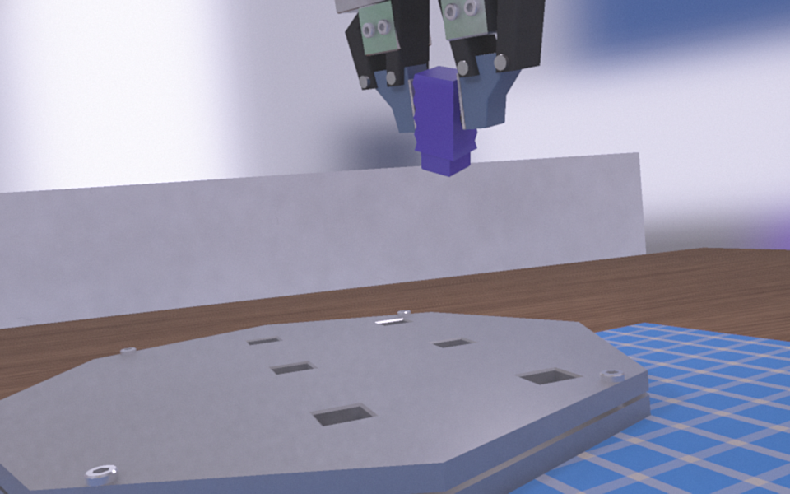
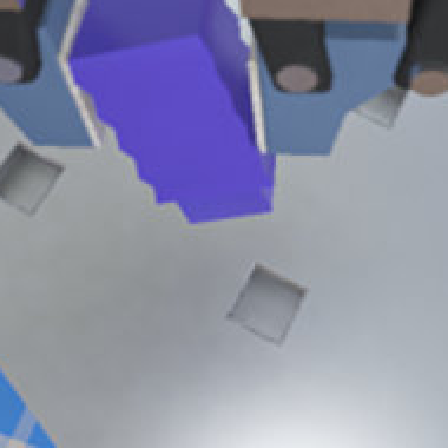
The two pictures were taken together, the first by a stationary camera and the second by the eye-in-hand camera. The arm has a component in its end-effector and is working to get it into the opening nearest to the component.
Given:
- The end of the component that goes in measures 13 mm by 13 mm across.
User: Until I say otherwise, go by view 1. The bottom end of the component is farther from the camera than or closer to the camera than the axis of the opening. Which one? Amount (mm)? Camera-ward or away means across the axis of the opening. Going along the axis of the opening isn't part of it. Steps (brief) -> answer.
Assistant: Tip at (446, 168), opening at (452, 342)
Gap along the axis ≈ 66.8 mm
Pushed straight in, it lands at (460, 345)
Its miss has a component of 4.2 px closer to the camera
Scale that way ≈ 0.52 px/mm
Offset = 4.2 / 0.52 = 8.1 mm
Answer: Closer, 8.1 mm
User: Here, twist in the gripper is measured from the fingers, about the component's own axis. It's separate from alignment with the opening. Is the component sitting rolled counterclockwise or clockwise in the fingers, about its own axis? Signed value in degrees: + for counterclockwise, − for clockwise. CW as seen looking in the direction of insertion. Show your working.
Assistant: Across its tip, its midline runs from (432, 164) to (459, 171)
Square in the fingers, that would run from (433, 164) to (459, 172)
So it's rolled about 2° counterclockwise
Answer: +2
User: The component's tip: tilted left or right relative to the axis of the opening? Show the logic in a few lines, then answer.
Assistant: Tip at (446, 168)
30 mm back along its center line: (445, 88)
If it were straight, that would be at (439, 86)
The difference has a component of 5.7 px right
At about 2.8 px/mm, that's 5.7 / 2.8 = 2.0 mm
Its tail end leans asin(2.0 / 30) = 4° that way, so its tip points left
Answer: Left
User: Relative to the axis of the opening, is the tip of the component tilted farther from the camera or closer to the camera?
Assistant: Farther
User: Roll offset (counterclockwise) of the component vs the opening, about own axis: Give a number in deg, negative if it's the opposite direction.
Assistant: +27
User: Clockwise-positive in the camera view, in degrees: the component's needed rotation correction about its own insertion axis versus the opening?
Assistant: 27°
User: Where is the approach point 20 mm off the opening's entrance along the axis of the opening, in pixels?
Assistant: (448, 291)
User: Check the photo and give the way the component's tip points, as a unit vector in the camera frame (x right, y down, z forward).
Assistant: [0.04, 0.87, 0.49]
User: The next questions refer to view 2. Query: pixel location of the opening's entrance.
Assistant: (266, 303)
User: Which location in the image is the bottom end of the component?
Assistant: (235, 186)
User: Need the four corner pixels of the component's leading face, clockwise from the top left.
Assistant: (202, 162), (274, 150), (271, 212), (193, 224)
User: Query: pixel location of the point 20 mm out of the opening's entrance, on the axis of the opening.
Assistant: (270, 284)
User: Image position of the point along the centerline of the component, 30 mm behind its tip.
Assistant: (158, 43)
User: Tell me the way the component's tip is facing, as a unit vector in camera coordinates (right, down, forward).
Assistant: [0.24, 0.63, 0.74]
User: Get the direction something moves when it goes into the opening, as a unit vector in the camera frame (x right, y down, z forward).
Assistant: [-0.11, 0.38, 0.92]
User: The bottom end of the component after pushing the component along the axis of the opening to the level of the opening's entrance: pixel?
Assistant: (235, 284)
